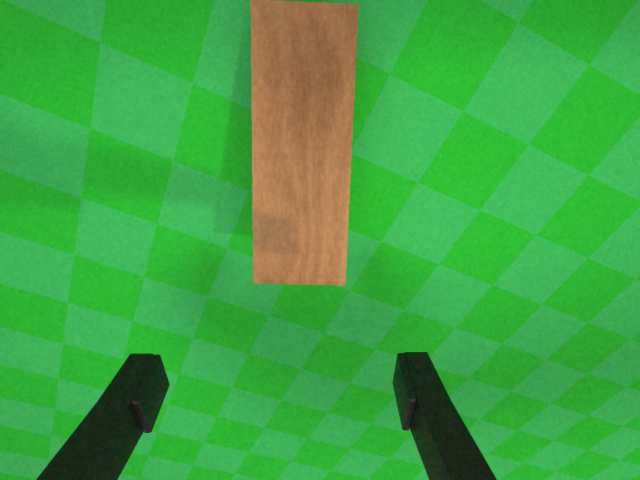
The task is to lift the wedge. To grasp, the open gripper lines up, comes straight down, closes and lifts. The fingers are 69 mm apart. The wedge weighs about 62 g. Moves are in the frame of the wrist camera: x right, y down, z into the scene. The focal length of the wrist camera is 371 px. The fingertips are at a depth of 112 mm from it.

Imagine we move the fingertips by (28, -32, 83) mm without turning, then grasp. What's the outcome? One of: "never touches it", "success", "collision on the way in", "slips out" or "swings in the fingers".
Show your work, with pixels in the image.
Open fingertips: (285, 252) and (416, 252)
Their height above the table: 13 mm
Way in: a finger hits the wedge at (280, 279).
Answer: collision on the way in

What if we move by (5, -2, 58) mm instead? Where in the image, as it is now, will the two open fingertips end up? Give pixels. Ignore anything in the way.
(229, 321) and (380, 320)

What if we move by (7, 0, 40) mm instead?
(223, 334) and (391, 334)

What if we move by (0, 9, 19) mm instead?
(188, 375) and (383, 373)
